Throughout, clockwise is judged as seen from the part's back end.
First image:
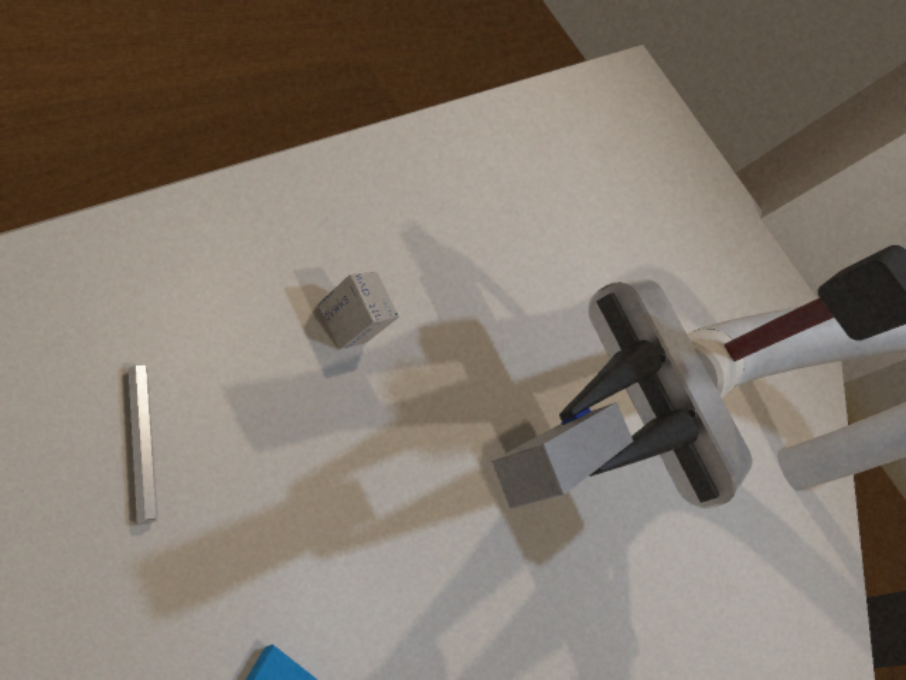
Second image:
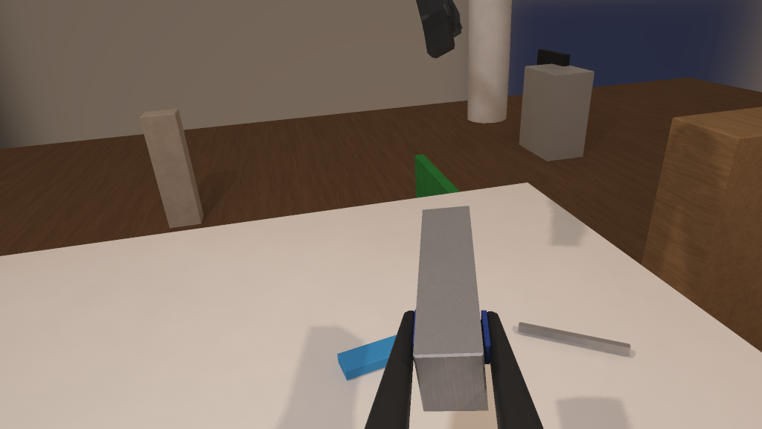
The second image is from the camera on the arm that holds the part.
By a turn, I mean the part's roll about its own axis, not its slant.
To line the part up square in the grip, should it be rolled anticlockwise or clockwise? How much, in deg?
5° clockwise
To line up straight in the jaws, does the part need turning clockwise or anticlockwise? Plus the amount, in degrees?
5° clockwise
